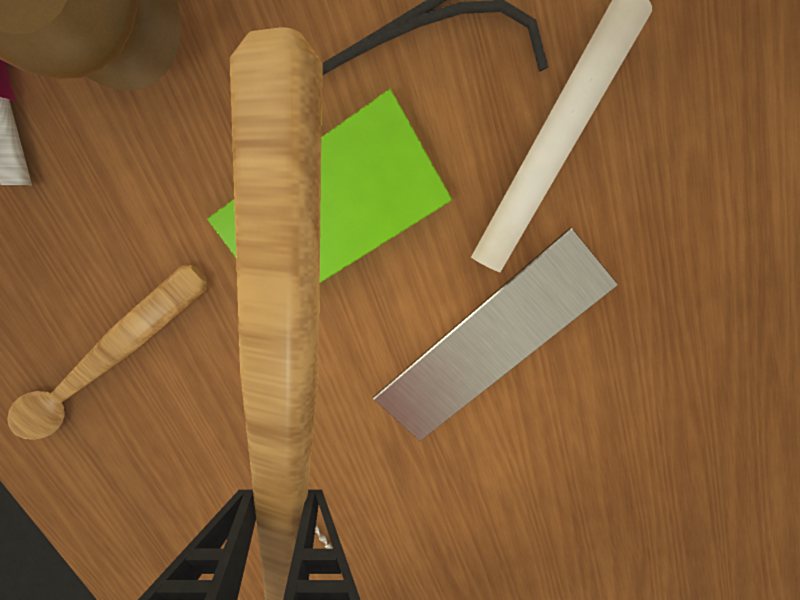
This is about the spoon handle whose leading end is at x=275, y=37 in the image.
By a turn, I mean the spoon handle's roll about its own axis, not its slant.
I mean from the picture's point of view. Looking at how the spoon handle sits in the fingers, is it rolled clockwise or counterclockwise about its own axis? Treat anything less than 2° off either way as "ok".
Counterclockwise
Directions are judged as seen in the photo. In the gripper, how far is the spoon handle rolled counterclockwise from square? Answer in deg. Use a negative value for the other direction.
+18.0
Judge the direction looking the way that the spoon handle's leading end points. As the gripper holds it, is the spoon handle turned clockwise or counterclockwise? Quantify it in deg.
Counterclockwise, 18.0°
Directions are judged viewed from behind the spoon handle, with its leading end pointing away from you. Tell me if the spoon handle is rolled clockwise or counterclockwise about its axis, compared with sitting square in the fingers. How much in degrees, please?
Counterclockwise, 18.0°
